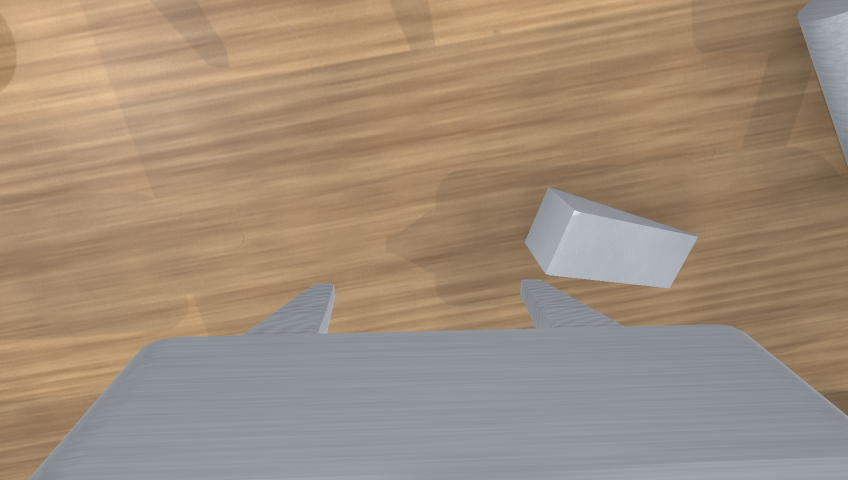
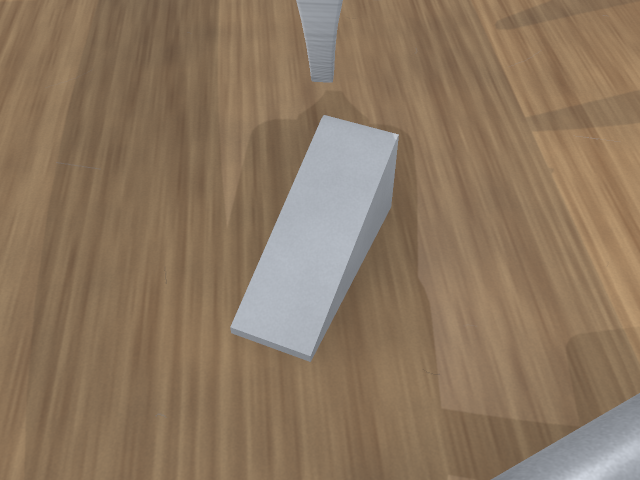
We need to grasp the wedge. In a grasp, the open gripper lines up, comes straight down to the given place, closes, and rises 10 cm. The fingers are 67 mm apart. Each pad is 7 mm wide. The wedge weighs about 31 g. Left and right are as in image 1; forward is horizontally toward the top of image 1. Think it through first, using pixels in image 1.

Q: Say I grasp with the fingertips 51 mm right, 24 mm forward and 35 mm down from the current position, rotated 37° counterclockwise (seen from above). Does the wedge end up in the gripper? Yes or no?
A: Open fingertips: [481, 241] and [617, 144]
Their height above the table: 6 mm
Way in: clear.
The fingers overlap it by 27 mm from their tips.
They meet a corner or a slope.
That's too steep for friction to hold.
Answer: No
